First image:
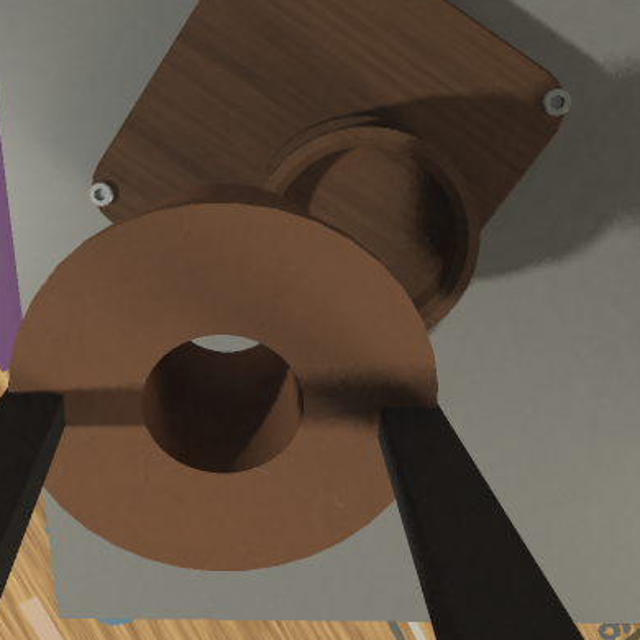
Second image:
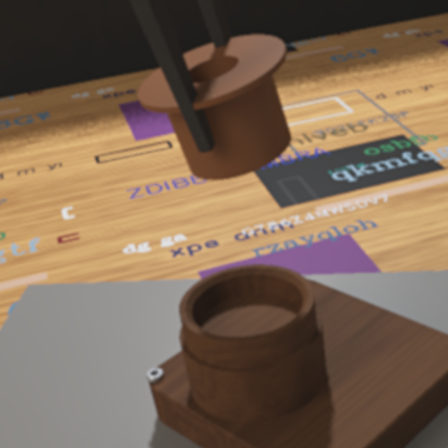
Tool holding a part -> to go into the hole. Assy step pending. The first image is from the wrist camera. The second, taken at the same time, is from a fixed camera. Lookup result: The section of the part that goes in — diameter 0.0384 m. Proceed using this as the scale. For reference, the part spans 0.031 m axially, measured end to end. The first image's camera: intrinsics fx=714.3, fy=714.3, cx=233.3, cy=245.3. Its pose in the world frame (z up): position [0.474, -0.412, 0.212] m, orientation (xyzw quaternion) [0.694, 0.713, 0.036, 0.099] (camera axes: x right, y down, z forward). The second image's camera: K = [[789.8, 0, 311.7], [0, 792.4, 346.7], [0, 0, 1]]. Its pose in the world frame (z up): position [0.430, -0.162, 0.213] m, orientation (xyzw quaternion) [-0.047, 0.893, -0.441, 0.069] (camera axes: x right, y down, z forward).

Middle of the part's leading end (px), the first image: [226, 298]
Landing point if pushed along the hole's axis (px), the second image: [256, 263]
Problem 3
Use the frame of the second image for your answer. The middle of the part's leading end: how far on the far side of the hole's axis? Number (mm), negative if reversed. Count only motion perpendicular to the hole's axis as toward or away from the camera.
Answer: 25.2
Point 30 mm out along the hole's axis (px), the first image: [378, 271]
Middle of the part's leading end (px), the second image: [240, 151]
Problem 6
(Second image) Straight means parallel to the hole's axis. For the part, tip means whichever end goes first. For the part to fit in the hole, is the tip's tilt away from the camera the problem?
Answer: Yes
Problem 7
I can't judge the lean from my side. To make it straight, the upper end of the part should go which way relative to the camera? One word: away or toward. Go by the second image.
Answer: away
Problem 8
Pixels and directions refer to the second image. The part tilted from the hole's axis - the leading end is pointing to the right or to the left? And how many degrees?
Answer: 11° right
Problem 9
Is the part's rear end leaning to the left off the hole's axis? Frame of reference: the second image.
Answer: Yes
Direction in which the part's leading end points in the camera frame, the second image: [0.26, 0.73, 0.63]
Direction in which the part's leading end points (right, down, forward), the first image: [0.01, -0.36, 0.93]
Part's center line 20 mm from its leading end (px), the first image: [224, 361]
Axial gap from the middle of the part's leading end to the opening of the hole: 46.5 mm
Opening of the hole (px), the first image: [363, 241]
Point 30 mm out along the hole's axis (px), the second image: [235, 227]
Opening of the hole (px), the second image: [246, 300]
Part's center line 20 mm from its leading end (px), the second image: [221, 99]
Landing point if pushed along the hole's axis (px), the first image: [247, 244]
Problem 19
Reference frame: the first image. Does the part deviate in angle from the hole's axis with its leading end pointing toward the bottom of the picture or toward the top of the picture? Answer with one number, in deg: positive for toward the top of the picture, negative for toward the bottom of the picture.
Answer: 10
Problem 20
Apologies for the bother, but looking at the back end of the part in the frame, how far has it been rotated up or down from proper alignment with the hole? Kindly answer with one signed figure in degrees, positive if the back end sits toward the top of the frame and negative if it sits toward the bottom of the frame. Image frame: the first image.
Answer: -10°
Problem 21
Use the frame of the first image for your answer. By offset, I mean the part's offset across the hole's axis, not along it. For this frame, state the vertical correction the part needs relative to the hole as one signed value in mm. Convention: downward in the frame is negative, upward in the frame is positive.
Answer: +1.2 mm
